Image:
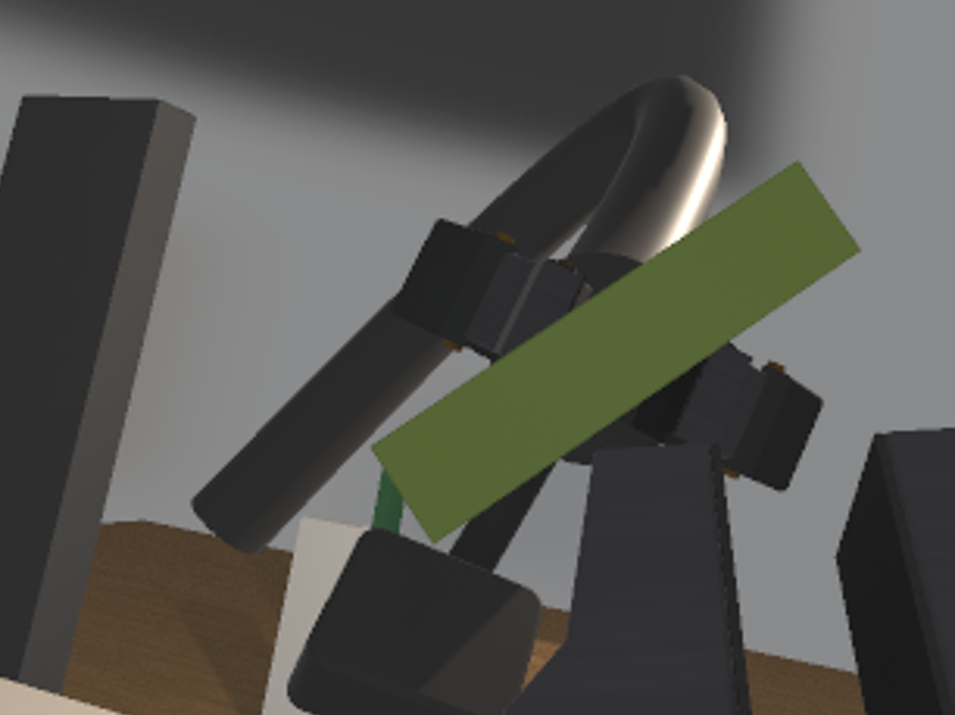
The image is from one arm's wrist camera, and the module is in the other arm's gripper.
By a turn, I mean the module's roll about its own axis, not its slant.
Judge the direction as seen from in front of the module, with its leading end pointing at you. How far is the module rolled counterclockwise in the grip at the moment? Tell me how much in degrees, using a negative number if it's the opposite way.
-31.0
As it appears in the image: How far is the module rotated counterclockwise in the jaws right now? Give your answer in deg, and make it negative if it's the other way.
-31.0
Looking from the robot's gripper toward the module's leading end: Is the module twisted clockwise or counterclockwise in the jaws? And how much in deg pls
31.0° counterclockwise
